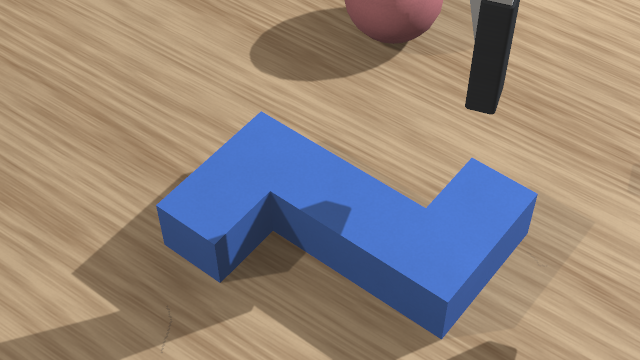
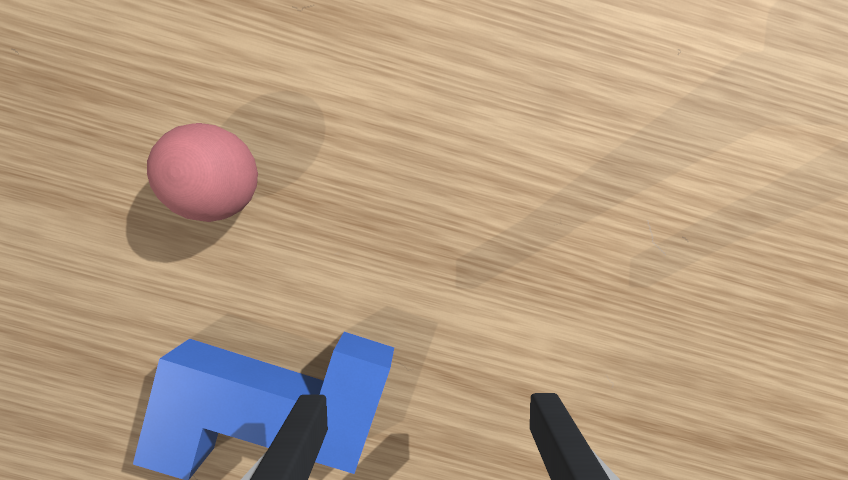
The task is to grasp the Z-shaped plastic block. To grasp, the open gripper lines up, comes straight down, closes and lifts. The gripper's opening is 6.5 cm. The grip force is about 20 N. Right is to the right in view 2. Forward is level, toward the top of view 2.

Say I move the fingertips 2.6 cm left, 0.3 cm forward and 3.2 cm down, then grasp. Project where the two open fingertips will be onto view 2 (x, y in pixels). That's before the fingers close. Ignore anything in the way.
(281, 361) and (444, 359)

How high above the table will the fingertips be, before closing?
2.4 cm

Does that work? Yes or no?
No

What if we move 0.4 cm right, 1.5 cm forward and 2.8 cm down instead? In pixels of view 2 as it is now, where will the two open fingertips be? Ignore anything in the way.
(354, 335) and (524, 334)

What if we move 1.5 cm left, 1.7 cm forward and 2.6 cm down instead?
(302, 332) and (473, 331)

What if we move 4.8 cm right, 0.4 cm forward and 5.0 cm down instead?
(463, 340) and (610, 339)

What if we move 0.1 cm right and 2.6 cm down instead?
(347, 373) and (515, 372)

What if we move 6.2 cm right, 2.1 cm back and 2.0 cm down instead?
(506, 434) and (678, 434)

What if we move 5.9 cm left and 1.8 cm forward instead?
(140, 359) and (345, 358)
